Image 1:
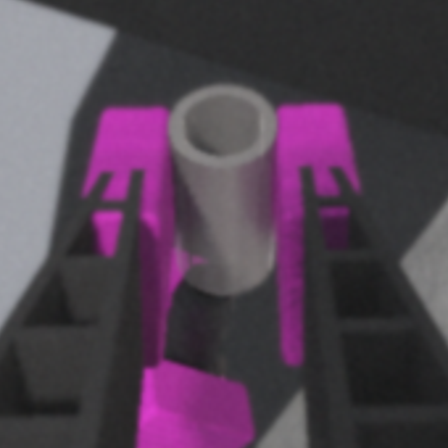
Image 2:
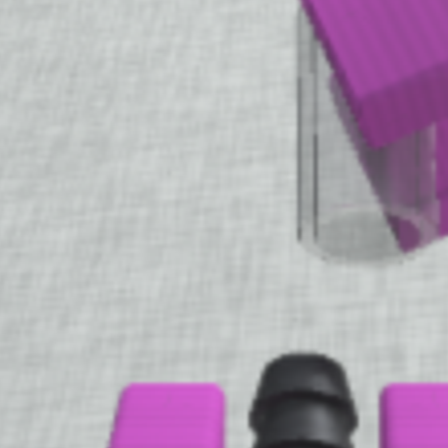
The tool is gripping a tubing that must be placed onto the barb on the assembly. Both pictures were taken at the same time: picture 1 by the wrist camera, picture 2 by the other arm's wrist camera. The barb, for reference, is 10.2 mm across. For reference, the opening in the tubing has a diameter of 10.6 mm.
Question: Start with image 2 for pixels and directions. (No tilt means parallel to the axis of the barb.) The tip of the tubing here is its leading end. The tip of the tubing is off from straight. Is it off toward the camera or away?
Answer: away
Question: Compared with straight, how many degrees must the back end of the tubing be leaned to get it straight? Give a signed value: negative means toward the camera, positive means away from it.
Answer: +12°
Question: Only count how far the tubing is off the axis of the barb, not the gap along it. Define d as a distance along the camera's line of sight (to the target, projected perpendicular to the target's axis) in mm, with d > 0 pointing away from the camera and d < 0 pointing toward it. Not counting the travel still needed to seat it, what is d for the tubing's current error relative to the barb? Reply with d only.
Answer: -1
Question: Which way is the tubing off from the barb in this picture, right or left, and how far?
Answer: Right, 6 mm
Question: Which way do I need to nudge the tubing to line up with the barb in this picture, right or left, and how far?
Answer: Left, 6 mm
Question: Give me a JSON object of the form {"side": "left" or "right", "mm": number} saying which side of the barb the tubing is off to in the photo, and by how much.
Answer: {"side": "right", "mm": 6}
